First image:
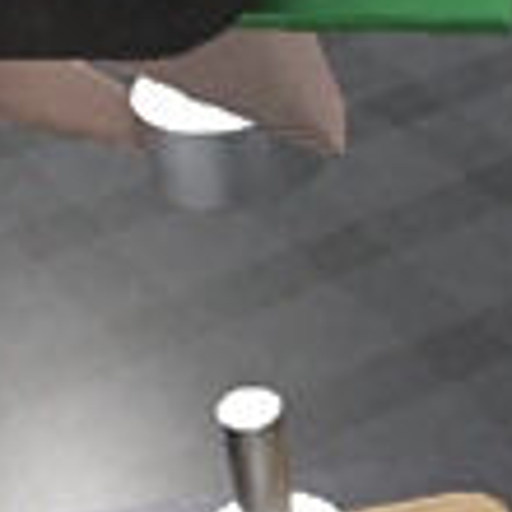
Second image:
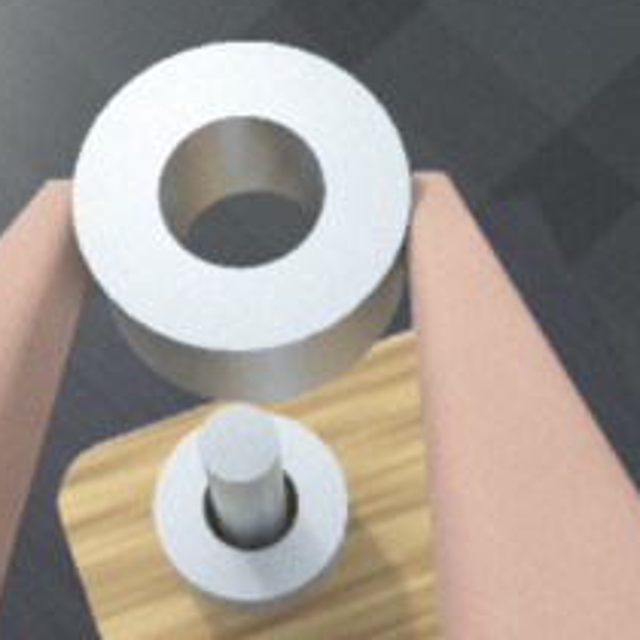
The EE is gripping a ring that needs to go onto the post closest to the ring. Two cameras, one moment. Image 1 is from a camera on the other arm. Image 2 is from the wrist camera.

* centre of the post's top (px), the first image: (249, 408)
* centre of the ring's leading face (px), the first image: (240, 164)
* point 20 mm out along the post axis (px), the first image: (234, 319)
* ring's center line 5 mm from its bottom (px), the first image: (235, 138)
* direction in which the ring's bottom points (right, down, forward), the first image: [0.02, 0.80, 0.60]
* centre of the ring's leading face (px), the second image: (253, 259)
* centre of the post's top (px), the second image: (239, 442)
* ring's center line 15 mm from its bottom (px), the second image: (241, 190)
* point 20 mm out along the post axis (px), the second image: (229, 394)
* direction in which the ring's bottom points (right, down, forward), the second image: [0.01, 0.30, 0.95]
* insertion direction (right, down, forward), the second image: [-0.02, 0.30, 0.95]
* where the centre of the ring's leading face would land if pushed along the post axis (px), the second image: (270, 410)
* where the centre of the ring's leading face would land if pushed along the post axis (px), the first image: (276, 395)

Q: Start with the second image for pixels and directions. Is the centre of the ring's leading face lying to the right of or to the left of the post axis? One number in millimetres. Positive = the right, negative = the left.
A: 4.5

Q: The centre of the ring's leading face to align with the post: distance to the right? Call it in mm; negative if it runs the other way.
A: -4.5

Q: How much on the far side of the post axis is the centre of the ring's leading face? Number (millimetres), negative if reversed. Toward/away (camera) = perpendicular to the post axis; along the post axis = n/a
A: 3.5

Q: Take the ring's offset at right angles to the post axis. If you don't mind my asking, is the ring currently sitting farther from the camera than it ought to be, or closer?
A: farther
